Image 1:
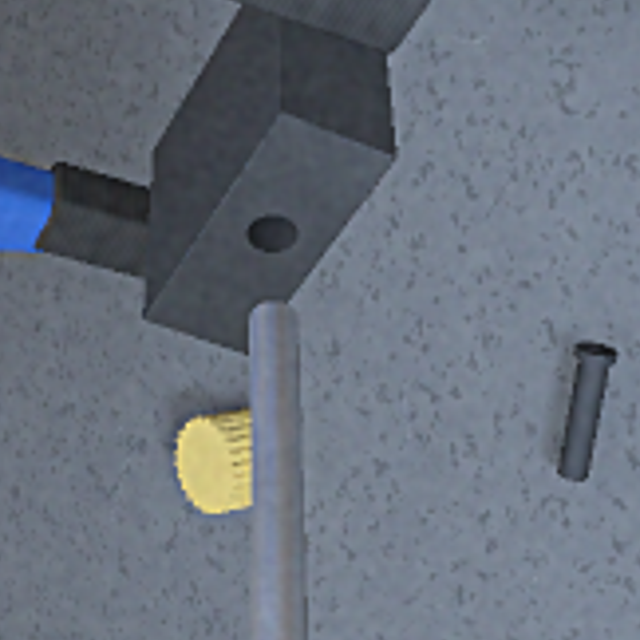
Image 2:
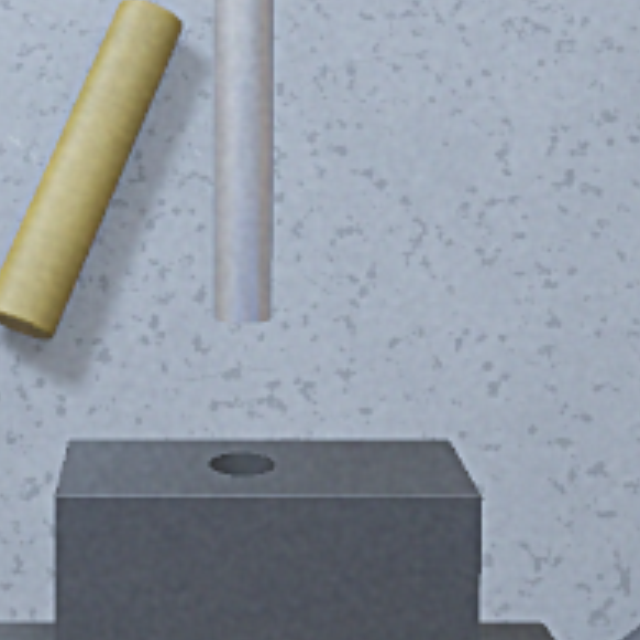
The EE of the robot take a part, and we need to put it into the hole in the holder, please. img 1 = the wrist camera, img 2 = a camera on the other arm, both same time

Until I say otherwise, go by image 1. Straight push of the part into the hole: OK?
Yes. It's lined up and straight, so slide it straight in.
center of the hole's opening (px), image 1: (272, 234)
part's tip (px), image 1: (274, 318)
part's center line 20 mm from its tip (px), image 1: (276, 453)
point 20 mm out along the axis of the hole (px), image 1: (274, 355)
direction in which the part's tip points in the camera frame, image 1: [0.03, -0.71, 0.70]
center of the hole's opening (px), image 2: (242, 464)
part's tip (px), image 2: (242, 316)
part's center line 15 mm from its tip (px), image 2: (243, 156)
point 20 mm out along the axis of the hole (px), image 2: (242, 254)
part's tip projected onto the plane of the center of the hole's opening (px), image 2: (242, 464)
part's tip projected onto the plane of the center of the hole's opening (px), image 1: (272, 234)
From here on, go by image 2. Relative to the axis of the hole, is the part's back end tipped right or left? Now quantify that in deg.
0°
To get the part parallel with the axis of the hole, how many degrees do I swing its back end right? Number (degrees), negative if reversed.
0
